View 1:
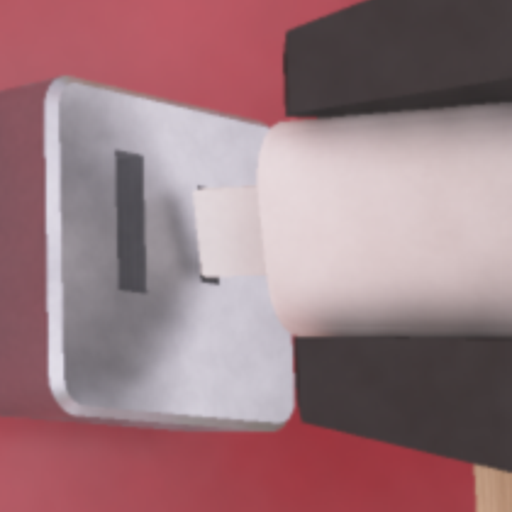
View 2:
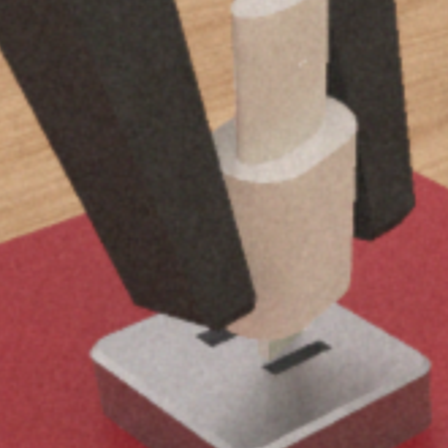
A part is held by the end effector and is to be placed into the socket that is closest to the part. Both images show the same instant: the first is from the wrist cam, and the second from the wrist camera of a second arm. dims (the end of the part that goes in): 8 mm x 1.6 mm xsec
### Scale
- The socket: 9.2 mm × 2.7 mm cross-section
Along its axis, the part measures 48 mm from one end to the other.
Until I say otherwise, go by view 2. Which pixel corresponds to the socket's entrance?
[297, 357]
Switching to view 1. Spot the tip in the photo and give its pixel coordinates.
[201, 232]
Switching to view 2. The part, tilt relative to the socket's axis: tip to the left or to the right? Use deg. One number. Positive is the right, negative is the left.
-3.8
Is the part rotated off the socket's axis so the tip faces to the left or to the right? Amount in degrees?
3.8 degrees left
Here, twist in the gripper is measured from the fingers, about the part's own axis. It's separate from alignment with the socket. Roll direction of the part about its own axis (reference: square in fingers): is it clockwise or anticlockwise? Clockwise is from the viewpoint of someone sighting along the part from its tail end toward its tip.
Anticlockwise
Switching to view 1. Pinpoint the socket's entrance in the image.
[208, 235]
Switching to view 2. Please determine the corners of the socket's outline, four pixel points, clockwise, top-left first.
[261, 366], [319, 339], [333, 347], [274, 375]
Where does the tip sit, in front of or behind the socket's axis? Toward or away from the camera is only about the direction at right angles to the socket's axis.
Behind
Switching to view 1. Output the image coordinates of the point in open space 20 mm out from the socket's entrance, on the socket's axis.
[417, 210]
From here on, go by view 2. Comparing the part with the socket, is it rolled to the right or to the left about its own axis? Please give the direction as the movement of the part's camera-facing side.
Right
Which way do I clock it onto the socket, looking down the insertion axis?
Clockwise
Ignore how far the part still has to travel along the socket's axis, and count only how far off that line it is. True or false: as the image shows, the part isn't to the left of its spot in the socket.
False
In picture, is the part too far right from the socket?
No
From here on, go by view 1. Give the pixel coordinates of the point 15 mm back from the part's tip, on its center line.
[371, 225]
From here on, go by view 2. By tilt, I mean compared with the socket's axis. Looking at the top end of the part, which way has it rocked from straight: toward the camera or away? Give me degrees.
Toward the camera, 10.1°
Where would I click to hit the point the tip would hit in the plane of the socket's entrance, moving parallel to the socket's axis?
[284, 349]
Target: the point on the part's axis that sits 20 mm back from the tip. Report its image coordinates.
[282, 213]
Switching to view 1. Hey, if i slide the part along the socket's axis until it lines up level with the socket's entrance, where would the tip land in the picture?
[191, 233]
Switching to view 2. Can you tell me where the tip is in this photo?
[283, 342]
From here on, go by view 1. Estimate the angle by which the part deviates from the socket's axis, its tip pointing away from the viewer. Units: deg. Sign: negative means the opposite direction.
-9.8
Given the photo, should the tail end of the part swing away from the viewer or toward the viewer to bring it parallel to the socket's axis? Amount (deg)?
9.8 degrees toward
